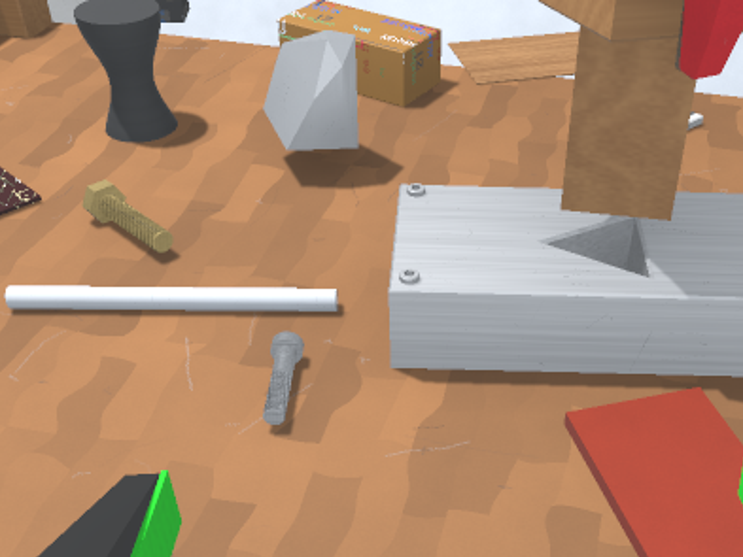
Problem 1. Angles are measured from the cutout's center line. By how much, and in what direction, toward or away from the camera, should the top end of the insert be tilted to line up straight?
6° toward the camera
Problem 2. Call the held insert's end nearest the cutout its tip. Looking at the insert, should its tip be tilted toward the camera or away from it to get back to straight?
away
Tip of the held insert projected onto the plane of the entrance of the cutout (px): (611, 231)
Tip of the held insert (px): (615, 202)
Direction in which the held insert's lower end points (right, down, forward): [-0.03, 0.80, 0.61]
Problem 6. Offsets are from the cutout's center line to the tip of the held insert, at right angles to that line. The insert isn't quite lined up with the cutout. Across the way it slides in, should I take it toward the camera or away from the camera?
toward
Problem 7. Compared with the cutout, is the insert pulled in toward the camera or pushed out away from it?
Pushed out
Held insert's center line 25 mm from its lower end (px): (628, 117)
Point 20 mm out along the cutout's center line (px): (619, 181)
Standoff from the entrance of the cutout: 9.8 mm
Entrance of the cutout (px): (609, 243)
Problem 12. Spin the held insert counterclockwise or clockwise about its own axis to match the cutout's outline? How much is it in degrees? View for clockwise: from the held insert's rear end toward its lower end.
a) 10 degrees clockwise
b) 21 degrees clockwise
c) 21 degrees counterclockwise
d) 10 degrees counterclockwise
b
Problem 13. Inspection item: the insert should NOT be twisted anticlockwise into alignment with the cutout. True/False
True
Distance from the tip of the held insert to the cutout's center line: 6.5 mm
